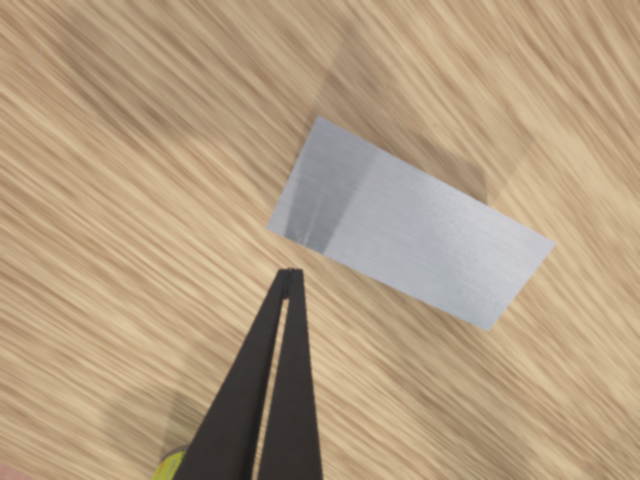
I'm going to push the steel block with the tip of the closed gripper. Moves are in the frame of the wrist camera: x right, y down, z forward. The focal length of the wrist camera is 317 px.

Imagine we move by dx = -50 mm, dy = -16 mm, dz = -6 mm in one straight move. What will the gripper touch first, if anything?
Nothing

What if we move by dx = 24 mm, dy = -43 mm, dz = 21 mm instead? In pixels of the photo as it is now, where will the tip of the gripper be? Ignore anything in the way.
(344, 176)
